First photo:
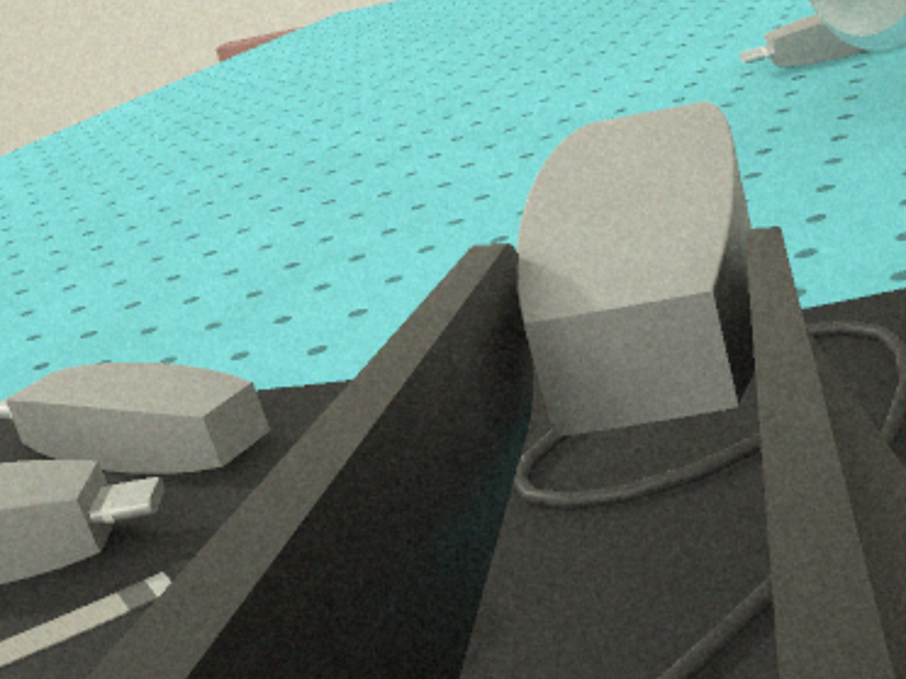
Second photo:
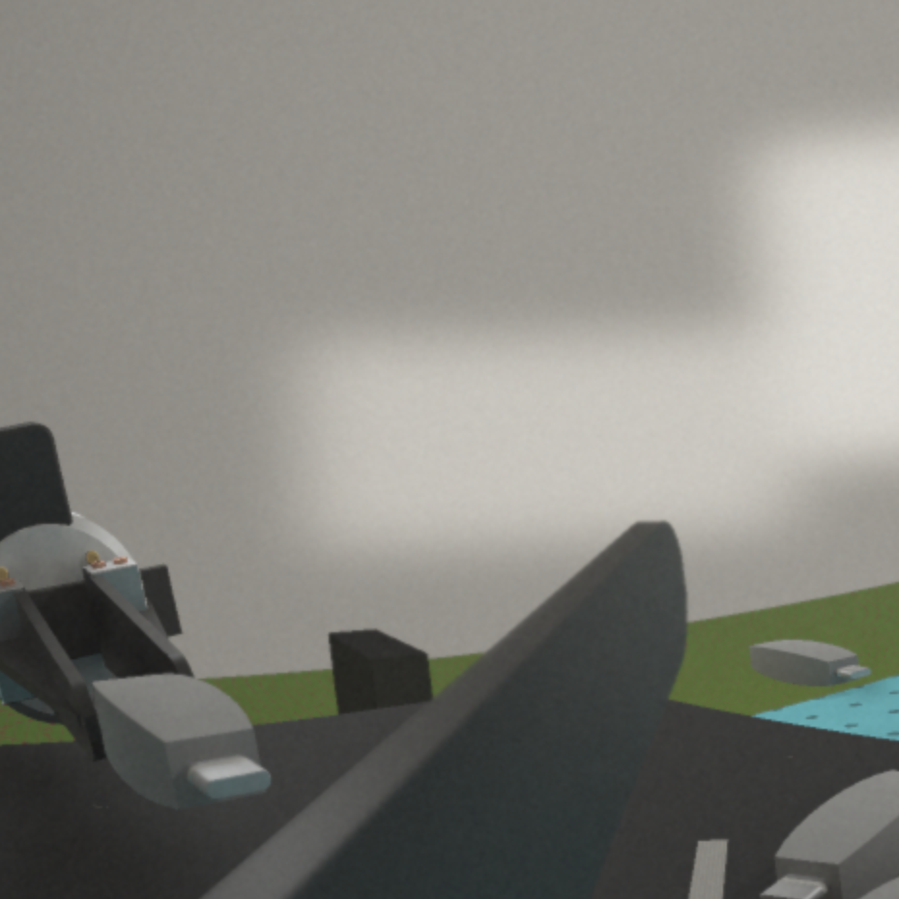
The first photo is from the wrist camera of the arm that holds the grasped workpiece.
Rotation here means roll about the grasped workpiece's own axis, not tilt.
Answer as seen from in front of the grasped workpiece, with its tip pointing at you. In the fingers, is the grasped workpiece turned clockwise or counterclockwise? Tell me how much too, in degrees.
Clockwise, 7.0 deg

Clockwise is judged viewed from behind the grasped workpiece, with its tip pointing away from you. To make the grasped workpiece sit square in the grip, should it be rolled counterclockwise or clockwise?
Clockwise

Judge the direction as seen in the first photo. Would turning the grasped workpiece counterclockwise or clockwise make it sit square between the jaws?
Clockwise

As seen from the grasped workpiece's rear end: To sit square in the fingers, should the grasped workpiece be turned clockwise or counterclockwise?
Clockwise
